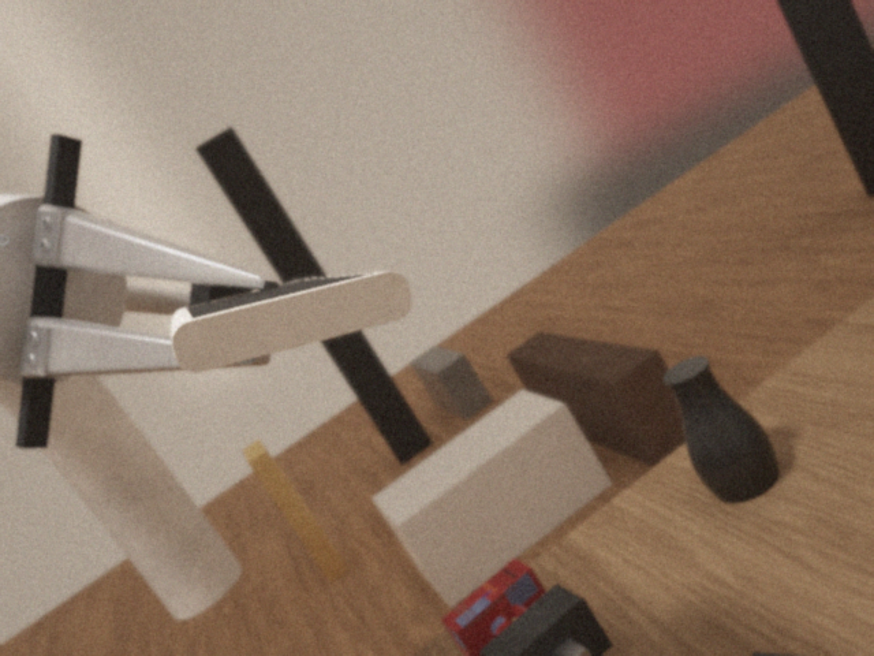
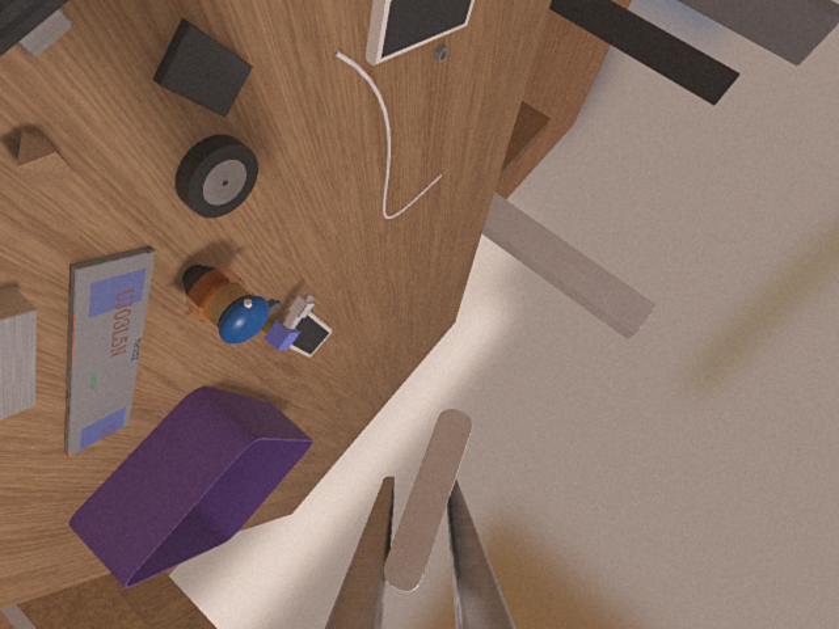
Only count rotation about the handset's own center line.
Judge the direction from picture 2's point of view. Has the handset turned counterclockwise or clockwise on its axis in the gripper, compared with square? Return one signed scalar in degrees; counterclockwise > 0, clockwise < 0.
-21
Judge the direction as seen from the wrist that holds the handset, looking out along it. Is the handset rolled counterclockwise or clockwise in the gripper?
clockwise
